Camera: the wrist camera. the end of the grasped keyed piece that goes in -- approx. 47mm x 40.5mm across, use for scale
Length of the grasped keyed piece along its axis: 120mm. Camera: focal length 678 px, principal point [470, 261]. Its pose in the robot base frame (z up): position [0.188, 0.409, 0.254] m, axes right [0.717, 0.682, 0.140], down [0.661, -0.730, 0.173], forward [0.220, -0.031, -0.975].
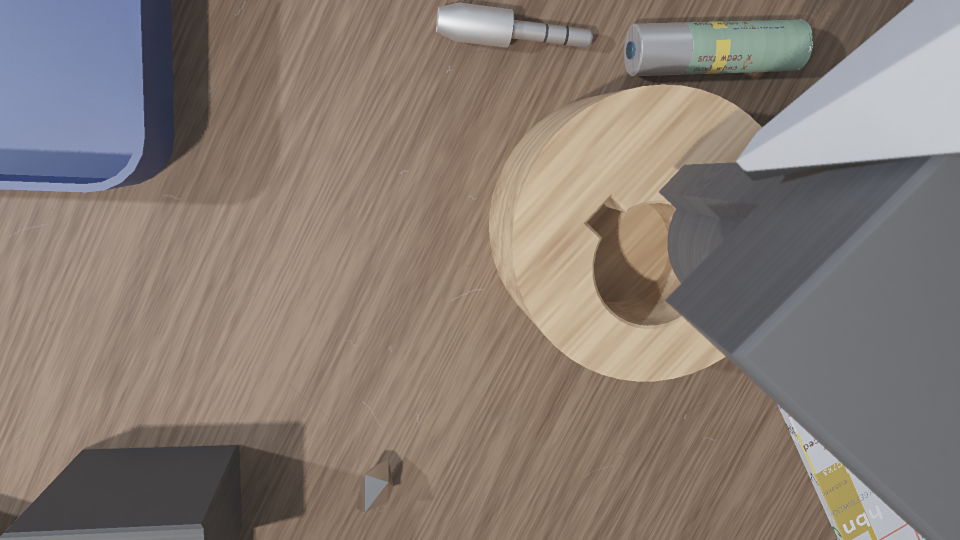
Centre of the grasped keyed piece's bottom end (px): [738, 240]
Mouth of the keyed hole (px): [655, 265]
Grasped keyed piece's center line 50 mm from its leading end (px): [816, 263]
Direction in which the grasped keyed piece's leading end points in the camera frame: [0.05, -0.13, 0.99]
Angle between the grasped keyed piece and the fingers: 23.0°
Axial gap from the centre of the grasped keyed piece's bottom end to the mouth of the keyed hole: 27.8 mm
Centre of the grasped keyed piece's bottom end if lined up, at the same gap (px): [694, 282]

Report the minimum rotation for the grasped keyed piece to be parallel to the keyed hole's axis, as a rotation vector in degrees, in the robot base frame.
[-6, 10, 0]

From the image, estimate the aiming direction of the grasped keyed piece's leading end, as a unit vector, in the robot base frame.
[0.17, 0.10, -0.98]

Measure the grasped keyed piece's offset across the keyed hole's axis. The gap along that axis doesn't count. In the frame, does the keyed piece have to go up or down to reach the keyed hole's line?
It has to go down in the frame.

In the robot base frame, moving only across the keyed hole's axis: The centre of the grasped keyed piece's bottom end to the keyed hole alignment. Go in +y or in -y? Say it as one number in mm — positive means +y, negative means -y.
-17.5

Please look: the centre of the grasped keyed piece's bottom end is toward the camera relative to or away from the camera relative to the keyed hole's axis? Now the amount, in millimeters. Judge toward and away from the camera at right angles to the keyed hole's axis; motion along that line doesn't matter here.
Away, 8.0 mm

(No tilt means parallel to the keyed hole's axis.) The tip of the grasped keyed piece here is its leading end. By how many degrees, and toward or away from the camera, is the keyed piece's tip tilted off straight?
11.3 degrees, away from the camera.

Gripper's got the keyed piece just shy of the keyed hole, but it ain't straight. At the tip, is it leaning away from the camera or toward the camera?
Away

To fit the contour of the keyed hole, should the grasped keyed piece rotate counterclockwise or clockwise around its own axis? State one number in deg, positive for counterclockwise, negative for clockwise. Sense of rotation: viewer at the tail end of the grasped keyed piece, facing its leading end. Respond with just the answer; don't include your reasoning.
-1.2
